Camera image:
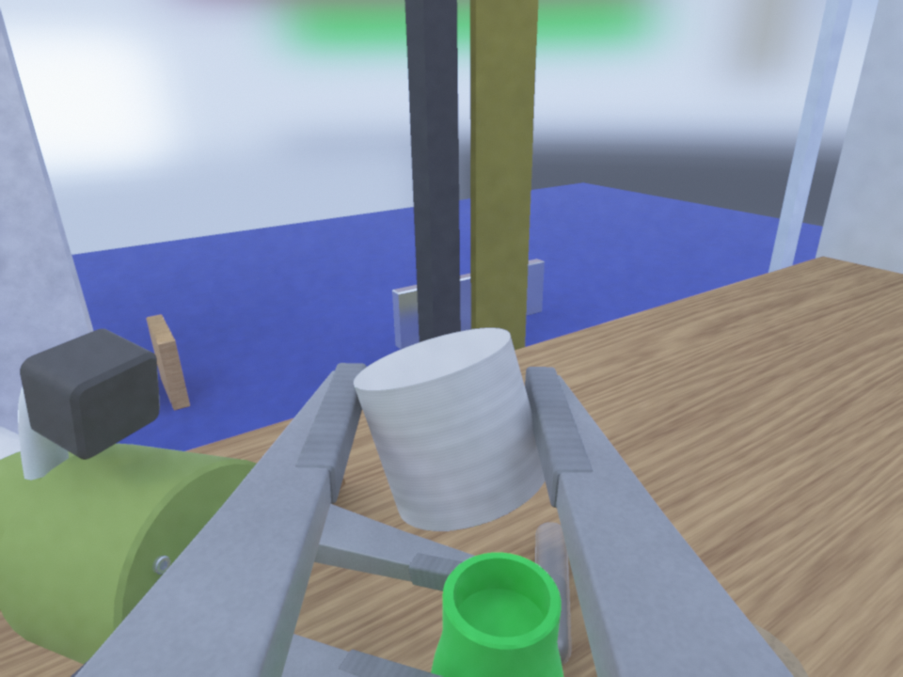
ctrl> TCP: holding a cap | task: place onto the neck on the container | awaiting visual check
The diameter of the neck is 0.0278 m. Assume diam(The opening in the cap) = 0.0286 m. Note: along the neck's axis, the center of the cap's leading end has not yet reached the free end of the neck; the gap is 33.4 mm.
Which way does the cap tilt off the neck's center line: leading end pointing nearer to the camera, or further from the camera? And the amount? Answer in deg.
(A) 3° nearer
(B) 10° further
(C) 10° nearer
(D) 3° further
C

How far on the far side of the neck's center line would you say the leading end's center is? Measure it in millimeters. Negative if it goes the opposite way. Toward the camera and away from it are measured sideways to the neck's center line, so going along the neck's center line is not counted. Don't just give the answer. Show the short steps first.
Leading end at [472, 485], neck at [501, 594]
Gap along the axis ≈ 33.4 mm
Pushed straight on, it lands at [469, 601]
Its miss has a component of 8.8 px nearer to the camera
Scale that way ≈ 3.49 px/mm
Offset = 8.8 / 3.49 = 2.5 mm
=> -2.5

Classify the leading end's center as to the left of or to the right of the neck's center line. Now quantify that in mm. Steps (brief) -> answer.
Leading end at [472, 485], neck at [501, 594]
Gap along the axis ≈ 33.4 mm
Pushed straight on, it lands at [469, 601]
Its miss has a component of 31.7 px to the left
Scale that way ≈ 4.29 px/mm
Offset = 31.7 / 4.29 = 7.4 mm
=> 7.4 mm left

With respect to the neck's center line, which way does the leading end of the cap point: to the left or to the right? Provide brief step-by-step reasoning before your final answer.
Leading end at [472, 485]
20 mm back along its center line: [444, 398]
If it were straight, that would be at [474, 403]
The difference has a component of 30.9 px to the left
At about 5.05 px/mm, that's 30.9 / 5.05 = 6.1 mm
Its tail end leans asin(6.1 / 20) = 18° that way, so its leading end points to the right
=> Right

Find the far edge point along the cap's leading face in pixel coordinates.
[479, 451]

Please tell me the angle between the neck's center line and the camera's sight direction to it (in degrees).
42

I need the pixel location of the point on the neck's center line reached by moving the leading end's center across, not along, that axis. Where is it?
[507, 480]
